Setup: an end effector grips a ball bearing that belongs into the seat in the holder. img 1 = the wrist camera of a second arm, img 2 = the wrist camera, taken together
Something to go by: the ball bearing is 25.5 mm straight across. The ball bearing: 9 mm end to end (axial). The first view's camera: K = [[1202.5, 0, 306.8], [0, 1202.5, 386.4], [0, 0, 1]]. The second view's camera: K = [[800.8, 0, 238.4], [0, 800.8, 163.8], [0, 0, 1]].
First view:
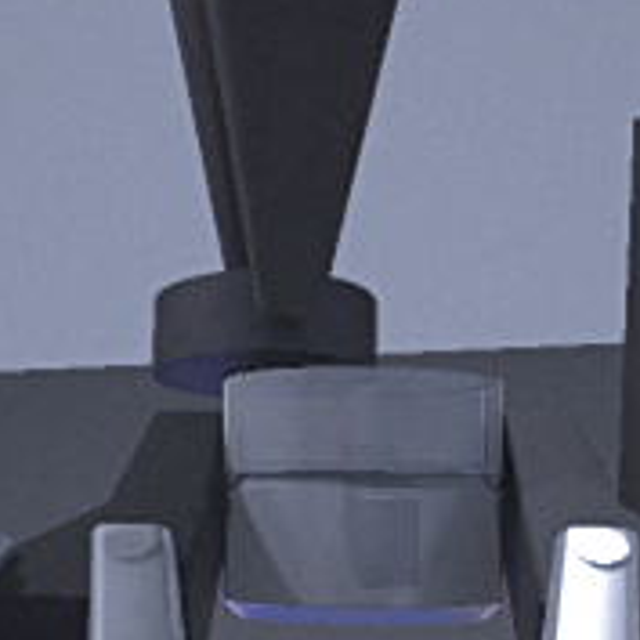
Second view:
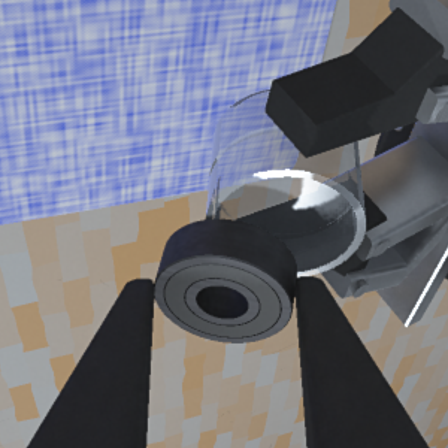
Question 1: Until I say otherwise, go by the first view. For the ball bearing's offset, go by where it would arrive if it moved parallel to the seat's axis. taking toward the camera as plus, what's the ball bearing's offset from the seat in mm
-8.7 mm

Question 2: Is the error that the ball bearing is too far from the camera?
Yes

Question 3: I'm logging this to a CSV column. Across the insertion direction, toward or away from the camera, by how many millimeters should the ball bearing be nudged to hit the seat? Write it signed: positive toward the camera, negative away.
8.7

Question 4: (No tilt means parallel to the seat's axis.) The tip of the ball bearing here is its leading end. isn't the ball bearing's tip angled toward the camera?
yes

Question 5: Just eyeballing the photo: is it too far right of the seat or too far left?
It's too far left.
